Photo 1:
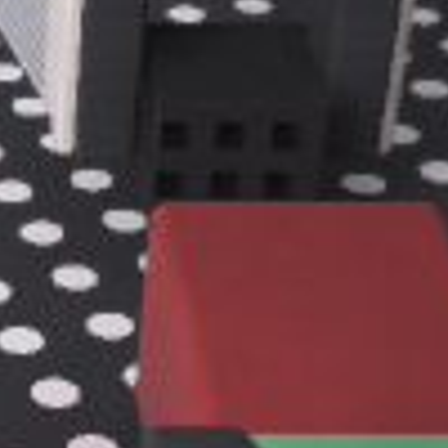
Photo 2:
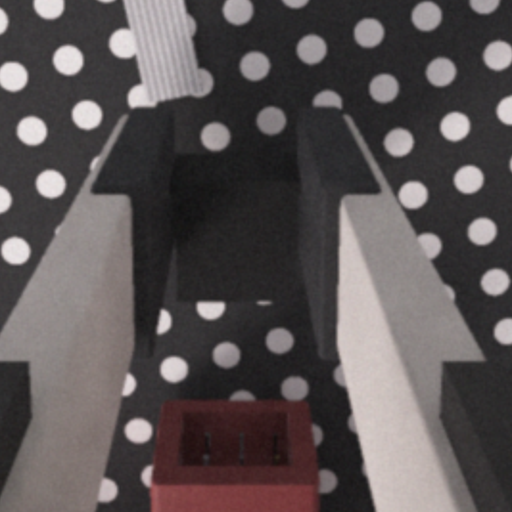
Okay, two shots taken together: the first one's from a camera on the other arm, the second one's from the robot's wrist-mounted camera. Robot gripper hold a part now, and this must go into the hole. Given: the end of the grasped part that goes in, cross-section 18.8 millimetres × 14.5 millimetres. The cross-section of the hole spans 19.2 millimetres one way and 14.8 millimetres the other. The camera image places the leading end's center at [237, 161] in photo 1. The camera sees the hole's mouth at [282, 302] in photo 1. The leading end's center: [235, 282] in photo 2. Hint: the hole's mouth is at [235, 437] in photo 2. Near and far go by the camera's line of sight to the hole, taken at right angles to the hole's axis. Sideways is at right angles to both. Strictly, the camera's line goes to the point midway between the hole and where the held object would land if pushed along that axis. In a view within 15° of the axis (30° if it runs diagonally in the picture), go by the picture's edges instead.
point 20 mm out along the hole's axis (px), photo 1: [249, 201]
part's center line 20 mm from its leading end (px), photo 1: [211, 80]
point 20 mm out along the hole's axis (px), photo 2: [235, 331]
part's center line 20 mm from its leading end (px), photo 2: [235, 167]
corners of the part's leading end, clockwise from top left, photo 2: [181, 264], [288, 263], [296, 302], [176, 303]
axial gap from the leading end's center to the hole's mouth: 29 mm
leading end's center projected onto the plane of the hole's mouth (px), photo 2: [235, 437]
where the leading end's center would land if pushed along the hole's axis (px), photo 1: [283, 301]

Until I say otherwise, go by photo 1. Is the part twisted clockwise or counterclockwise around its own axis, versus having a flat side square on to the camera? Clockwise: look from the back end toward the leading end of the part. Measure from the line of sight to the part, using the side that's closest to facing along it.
counterclockwise

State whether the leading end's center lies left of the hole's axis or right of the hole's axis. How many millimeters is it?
0 mm

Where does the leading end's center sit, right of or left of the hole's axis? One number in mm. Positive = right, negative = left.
0

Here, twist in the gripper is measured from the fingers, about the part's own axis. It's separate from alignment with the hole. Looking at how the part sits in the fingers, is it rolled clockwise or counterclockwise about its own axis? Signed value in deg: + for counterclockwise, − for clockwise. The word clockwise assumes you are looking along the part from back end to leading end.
+1

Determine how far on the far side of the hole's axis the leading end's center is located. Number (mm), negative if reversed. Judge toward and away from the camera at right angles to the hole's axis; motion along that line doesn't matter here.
0

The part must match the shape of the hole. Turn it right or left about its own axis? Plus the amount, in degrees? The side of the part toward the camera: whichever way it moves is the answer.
left, 1°

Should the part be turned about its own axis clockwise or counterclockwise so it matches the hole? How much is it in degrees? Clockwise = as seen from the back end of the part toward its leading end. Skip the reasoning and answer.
clockwise, 1°
